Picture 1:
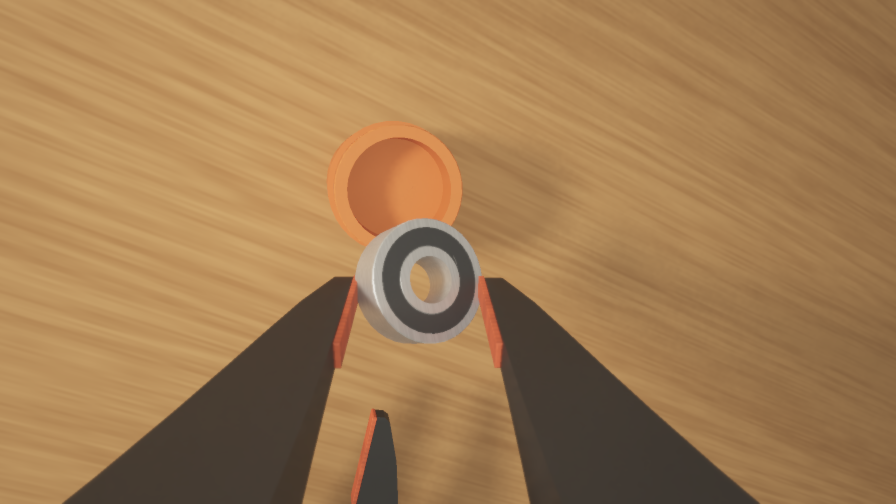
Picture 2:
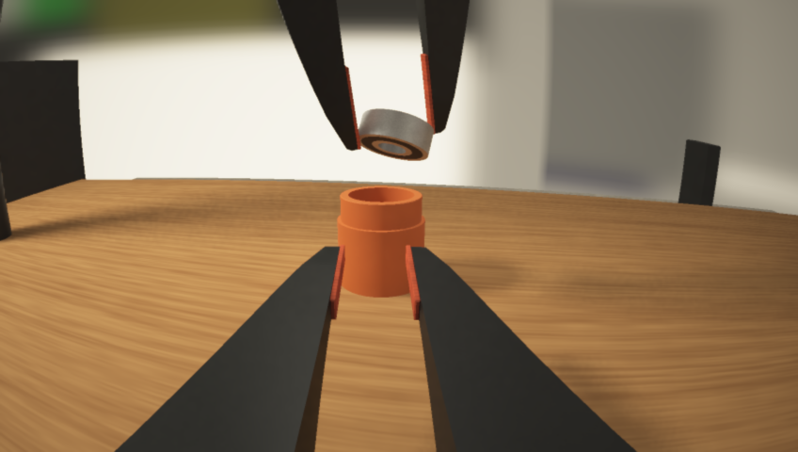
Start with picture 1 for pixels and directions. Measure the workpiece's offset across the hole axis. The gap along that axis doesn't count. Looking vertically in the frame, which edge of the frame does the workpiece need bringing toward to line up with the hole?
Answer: The top edge
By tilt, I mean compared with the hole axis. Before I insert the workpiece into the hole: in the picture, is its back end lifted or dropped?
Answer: Lifted
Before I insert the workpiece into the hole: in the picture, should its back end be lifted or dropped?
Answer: Dropped
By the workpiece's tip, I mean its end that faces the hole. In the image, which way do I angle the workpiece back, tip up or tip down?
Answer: Tip up
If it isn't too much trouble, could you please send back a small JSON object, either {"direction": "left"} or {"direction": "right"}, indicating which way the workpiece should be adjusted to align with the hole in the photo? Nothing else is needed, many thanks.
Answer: {"direction": "right"}
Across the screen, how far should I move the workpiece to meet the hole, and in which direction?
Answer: 1.6 mm to the right
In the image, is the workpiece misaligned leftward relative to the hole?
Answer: Yes
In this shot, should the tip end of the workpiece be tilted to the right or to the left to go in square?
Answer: It should be tilted to the right.
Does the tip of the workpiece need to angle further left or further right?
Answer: Further right
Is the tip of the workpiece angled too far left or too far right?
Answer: Too far left
